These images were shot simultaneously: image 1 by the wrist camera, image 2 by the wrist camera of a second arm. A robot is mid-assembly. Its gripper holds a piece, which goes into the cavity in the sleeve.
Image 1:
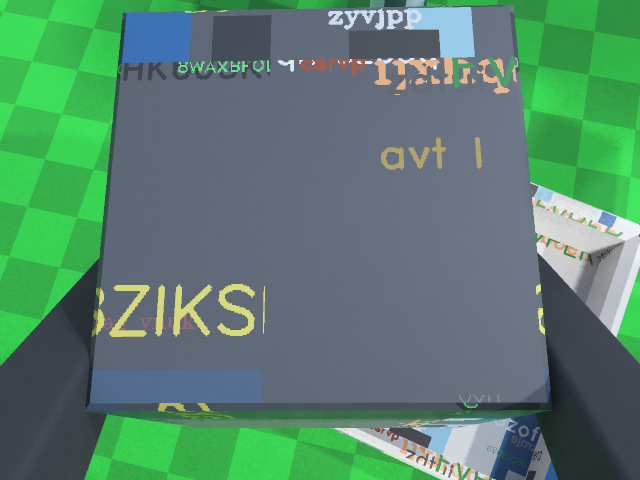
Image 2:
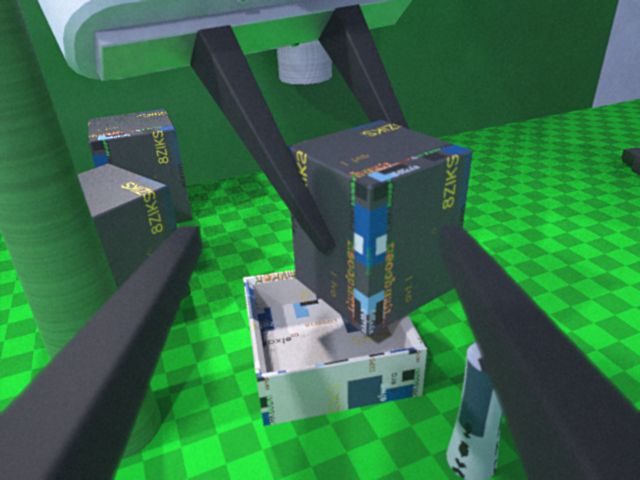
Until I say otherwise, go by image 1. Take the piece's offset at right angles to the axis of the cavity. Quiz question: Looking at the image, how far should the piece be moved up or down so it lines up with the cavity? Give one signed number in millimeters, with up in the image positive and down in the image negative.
-0.6 mm
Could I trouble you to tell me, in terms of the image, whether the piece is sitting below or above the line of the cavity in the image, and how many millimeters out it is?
Above, 0.6 mm
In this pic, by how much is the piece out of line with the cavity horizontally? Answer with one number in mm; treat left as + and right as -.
+23.2 mm
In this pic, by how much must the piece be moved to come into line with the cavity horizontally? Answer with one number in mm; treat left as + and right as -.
-23.2 mm
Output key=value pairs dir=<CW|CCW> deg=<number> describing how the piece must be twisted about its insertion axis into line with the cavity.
dir=CW deg=24
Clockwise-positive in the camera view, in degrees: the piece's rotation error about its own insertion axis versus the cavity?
-24°
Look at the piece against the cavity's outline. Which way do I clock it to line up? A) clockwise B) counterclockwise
A
